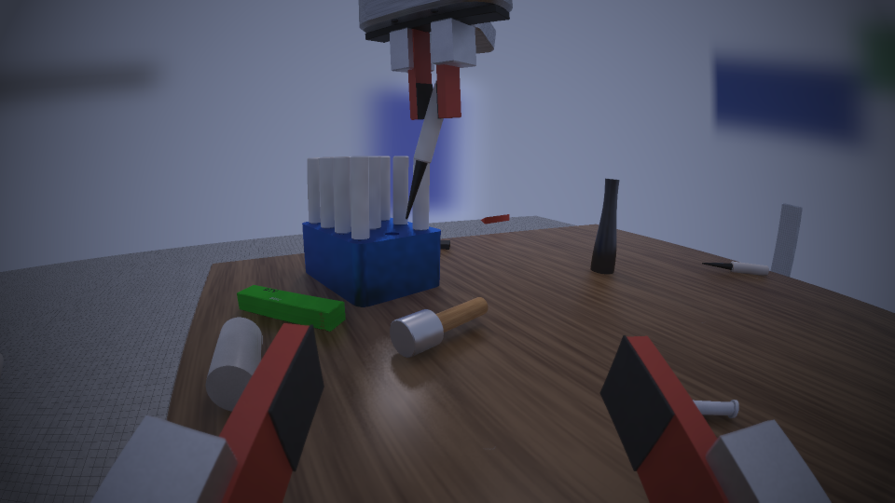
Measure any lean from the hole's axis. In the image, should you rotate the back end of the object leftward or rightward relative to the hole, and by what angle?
Leftward, 14°

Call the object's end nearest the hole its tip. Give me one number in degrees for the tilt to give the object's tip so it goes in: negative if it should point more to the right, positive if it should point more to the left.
-14°

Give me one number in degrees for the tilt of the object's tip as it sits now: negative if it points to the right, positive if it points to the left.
+14°

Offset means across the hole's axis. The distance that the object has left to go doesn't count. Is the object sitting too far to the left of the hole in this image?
No
